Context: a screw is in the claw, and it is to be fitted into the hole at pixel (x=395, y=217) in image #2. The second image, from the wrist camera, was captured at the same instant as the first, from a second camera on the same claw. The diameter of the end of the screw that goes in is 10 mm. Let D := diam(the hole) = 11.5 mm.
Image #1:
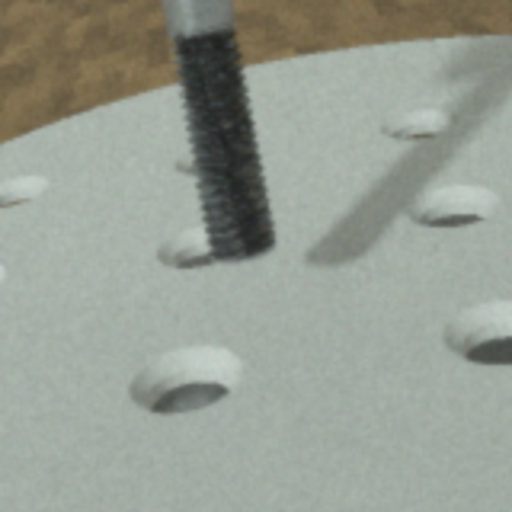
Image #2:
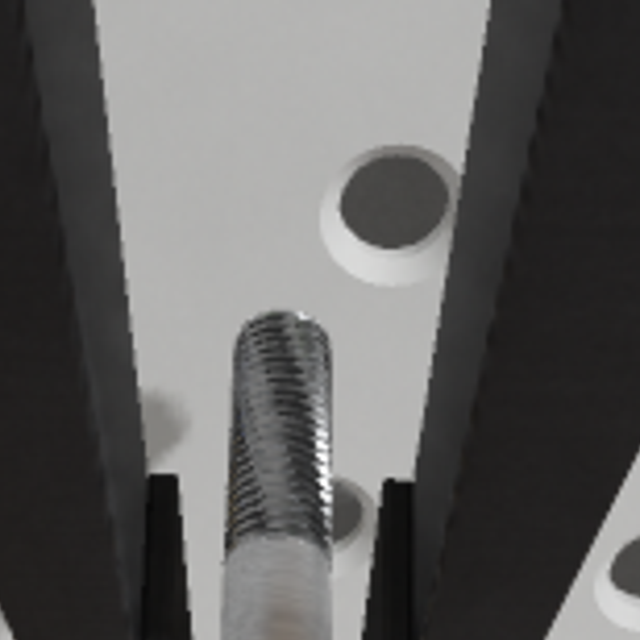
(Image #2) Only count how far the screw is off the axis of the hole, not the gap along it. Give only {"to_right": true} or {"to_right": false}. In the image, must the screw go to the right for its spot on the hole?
{"to_right": true}
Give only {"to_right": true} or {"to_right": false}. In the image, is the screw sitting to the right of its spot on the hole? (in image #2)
{"to_right": false}
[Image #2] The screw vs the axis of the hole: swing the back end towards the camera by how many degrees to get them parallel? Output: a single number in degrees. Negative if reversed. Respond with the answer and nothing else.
8
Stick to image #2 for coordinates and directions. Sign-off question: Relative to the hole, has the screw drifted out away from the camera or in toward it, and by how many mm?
Out away from the camera, 7 mm
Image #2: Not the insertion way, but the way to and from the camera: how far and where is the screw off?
7 mm too far from the camera
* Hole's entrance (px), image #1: [185, 378]
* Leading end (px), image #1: [243, 252]
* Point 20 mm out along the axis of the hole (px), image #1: [155, 239]
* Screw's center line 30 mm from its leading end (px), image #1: [204, 41]
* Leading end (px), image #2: [282, 346]
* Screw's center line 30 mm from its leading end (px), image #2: [277, 559]
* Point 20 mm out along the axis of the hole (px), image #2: [408, 317]
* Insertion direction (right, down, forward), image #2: [-0.02, -0.69, 0.73]
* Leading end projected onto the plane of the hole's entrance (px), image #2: [281, 289]
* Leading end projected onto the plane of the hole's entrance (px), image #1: [259, 327]
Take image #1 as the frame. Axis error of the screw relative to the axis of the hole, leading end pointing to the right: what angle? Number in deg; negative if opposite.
-1
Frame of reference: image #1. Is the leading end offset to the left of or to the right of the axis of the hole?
Right
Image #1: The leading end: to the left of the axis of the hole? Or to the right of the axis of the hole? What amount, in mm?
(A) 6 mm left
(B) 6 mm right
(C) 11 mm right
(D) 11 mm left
C
